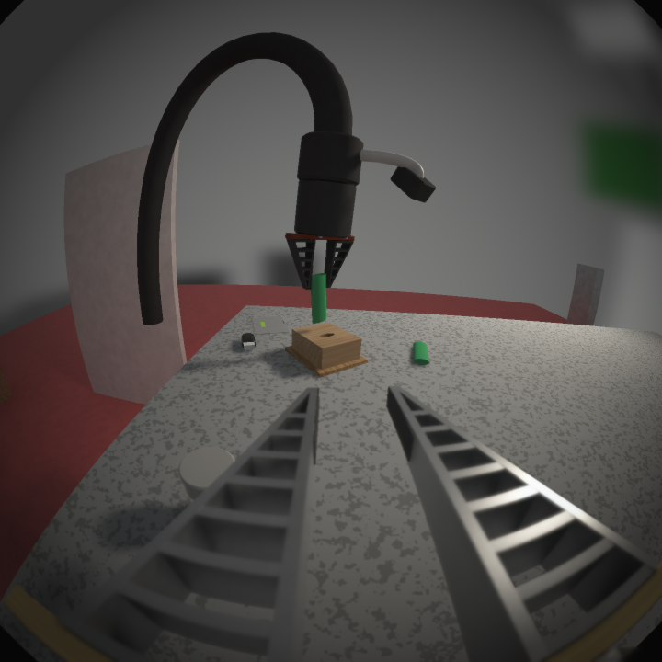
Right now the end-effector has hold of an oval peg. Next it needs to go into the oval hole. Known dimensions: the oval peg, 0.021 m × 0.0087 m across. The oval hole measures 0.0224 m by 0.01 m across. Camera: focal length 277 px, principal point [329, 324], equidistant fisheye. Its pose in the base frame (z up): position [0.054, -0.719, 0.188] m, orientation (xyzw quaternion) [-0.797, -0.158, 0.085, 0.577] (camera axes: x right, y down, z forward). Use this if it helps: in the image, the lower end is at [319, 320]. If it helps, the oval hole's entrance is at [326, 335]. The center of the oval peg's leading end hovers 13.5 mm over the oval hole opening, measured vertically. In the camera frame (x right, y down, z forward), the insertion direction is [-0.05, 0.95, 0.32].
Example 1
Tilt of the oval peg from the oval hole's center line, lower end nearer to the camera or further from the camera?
Further
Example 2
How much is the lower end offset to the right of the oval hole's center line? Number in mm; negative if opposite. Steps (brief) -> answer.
Lower end at [319, 320], oval hole at [326, 335]
Gap along the axis ≈ 13.5 mm
Pushed straight in, it lands at [319, 330]
Its miss has a component of 8.0 px to the left
Scale that way ≈ 0.79 px/mm
Offset = 8.0 / 0.79 = 10.1 mm
=> -10.1
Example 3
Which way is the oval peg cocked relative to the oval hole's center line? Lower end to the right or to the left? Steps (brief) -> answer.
Lower end at [319, 320]
50 mm back along its center line: [318, 284]
If it were straight, that would be at [320, 281]
The difference has a component of 2.3 px to the left
At about 0.83 px/mm, that's 2.3 / 0.83 = 2.8 mm
Its rear end leans asin(2.8 / 50) = 3° that way, so its lower end points to the right
=> Right
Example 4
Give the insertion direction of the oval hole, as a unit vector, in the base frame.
[0.00, 0.00, -1.00]
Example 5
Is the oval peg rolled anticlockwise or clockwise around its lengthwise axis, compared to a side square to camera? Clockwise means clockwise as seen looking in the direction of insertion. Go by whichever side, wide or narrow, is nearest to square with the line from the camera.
Anticlockwise
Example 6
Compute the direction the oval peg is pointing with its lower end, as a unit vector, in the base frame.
[-0.02, 0.21, -0.98]
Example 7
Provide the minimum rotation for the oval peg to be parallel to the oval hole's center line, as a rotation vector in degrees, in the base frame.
[-12, -1, 0]
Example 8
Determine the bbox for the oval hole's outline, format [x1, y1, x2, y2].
[318, 333, 334, 337]
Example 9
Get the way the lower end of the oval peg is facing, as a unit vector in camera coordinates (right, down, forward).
[0.01, 0.86, 0.50]
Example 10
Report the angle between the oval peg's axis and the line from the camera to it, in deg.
61
